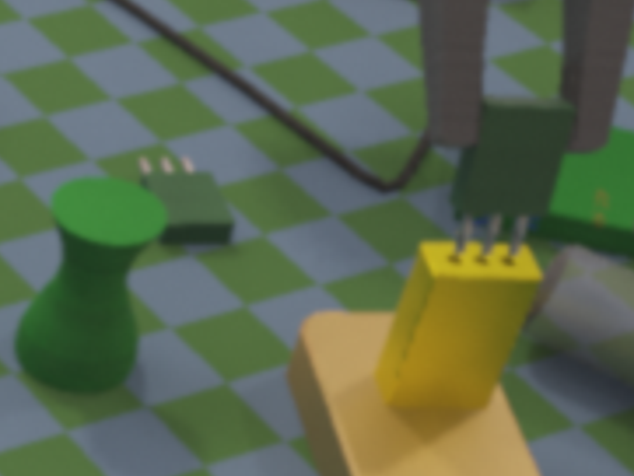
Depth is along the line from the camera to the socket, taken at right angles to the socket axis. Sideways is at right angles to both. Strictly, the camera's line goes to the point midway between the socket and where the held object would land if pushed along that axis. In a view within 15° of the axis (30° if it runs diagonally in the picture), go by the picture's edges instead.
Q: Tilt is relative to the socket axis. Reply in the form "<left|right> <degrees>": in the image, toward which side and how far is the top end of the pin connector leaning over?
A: left 7
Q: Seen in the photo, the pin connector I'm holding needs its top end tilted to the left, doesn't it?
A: No
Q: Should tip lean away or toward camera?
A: away
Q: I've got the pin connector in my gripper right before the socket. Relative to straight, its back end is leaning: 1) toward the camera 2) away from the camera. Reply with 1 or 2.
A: 2
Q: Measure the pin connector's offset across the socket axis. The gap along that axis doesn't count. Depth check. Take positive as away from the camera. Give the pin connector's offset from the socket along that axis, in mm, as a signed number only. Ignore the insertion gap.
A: -7.1
